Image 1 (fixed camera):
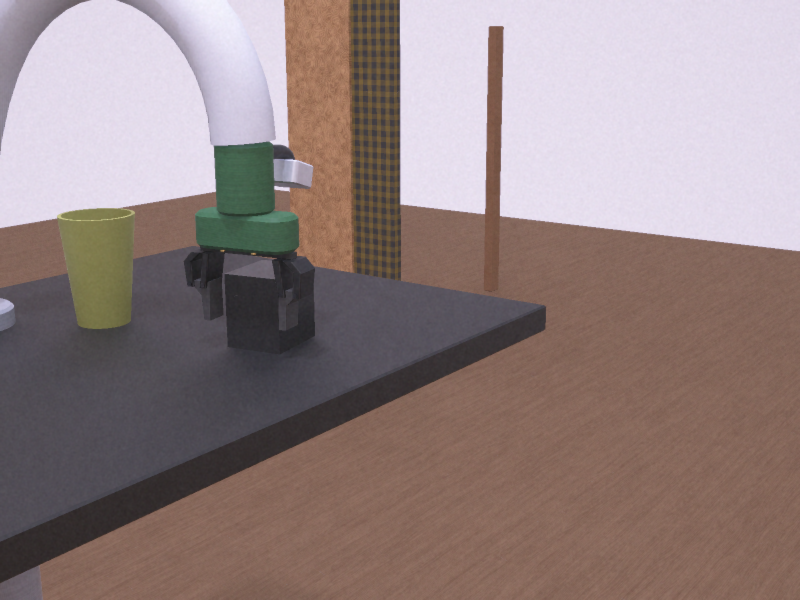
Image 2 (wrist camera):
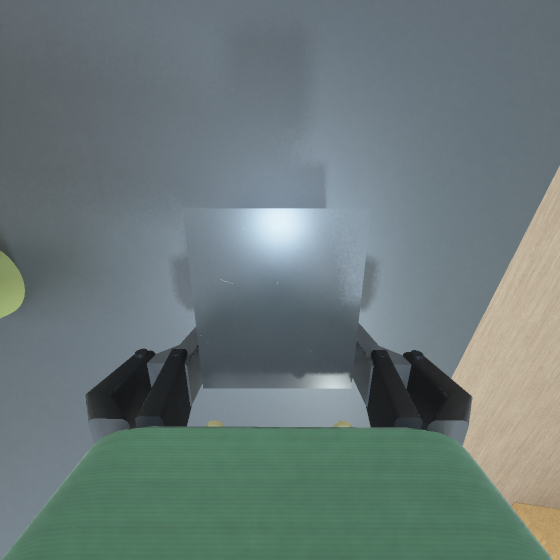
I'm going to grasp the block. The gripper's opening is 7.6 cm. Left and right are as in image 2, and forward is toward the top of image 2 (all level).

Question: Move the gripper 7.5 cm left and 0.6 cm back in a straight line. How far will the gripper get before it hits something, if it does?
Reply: About 1.0 cm
